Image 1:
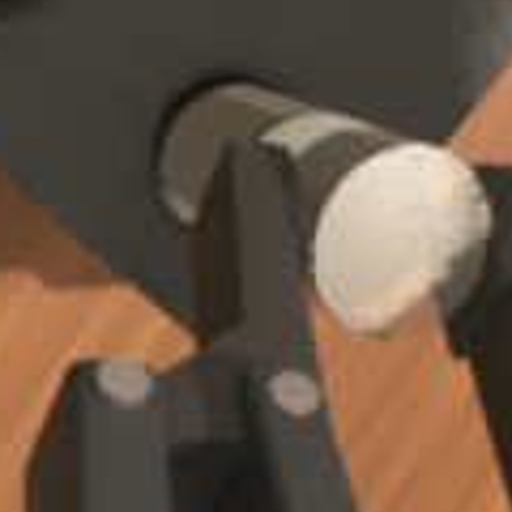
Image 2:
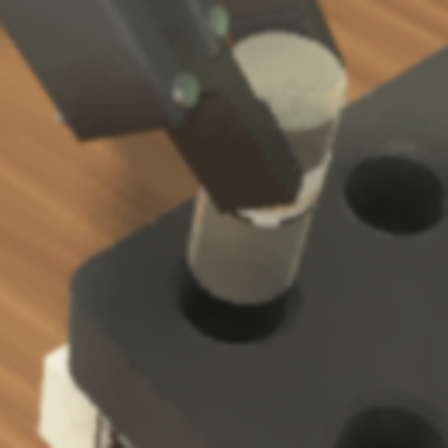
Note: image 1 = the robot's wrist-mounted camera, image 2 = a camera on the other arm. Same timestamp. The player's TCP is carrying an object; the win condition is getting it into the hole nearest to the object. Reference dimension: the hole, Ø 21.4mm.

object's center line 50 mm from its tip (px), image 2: (283, 85)
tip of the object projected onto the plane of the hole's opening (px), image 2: (238, 283)
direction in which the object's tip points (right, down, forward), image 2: [-0.12, 0.54, 0.83]
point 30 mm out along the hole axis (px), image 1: (306, 199)

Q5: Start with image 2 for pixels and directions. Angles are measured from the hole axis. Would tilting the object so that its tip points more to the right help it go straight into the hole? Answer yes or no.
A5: yes

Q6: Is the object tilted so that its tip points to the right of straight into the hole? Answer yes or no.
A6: no
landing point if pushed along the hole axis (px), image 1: (215, 149)
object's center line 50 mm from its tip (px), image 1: (399, 241)

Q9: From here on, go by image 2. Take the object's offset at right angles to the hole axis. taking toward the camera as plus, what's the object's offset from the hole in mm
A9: -2.3 mm

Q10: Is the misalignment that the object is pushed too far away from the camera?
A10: Yes
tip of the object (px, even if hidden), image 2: (242, 260)
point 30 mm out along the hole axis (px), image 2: (253, 191)
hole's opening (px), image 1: (230, 150)

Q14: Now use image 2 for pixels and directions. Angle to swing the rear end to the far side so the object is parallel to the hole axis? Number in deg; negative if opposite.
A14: 3

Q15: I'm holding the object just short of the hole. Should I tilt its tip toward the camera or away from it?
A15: Toward the camera.
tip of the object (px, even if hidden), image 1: (230, 159)
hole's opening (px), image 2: (235, 292)
